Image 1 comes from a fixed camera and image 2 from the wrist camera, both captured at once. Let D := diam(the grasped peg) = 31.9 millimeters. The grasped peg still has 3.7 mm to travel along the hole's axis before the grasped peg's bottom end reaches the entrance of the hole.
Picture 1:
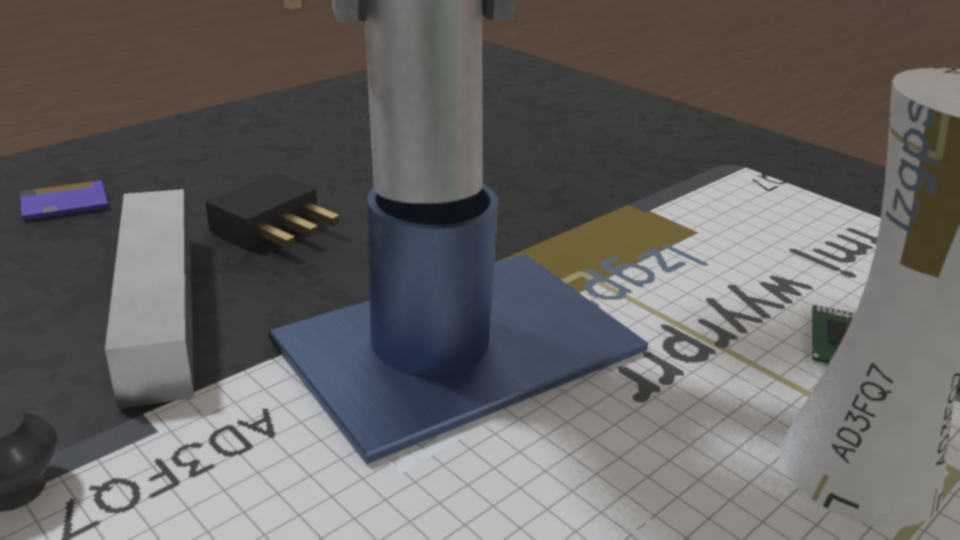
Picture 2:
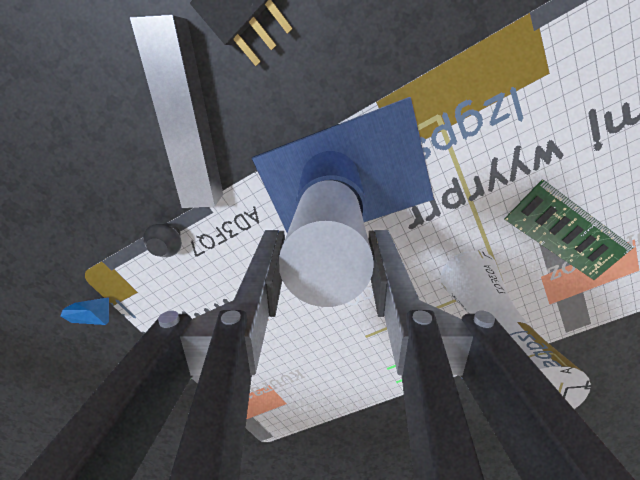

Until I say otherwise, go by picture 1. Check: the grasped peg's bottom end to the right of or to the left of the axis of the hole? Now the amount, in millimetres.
Left, 1 mm
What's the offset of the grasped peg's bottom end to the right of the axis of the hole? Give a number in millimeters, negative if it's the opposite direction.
-1
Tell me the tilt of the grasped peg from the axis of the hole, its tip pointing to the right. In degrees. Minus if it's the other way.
3
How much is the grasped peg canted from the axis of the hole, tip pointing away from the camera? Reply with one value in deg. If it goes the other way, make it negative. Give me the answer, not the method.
-7
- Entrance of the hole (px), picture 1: (433, 198)
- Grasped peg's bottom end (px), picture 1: (428, 185)
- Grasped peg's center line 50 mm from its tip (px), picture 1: (423, 9)
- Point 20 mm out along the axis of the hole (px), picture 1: (434, 134)
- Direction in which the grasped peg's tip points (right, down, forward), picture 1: [0.00, 0.92, 0.40]
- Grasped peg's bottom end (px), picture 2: (328, 211)
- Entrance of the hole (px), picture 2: (331, 210)
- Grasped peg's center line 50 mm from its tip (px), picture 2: (327, 246)
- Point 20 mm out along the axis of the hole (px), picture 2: (331, 226)
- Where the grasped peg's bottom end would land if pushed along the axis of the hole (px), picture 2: (328, 208)
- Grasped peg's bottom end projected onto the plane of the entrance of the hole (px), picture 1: (428, 196)
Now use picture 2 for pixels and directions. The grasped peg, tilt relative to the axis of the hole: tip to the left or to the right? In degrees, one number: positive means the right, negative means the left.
1
